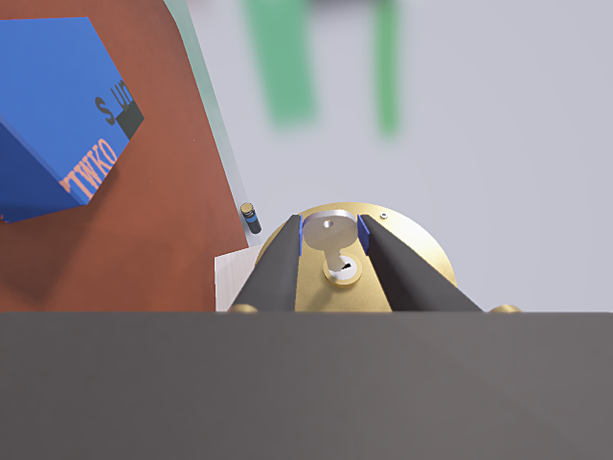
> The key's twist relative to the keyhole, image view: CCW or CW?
CW
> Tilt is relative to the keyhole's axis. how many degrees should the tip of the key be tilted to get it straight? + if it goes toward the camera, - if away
+1.9°
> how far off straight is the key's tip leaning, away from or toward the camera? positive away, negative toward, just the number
+1.9°
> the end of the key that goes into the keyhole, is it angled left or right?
right
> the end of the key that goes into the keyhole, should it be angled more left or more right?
left
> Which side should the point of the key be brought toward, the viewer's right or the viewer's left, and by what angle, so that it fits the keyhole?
The viewer's left, 5.4°
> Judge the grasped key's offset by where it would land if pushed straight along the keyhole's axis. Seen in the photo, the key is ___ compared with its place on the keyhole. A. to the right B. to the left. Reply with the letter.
B
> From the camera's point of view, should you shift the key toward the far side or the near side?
The far side
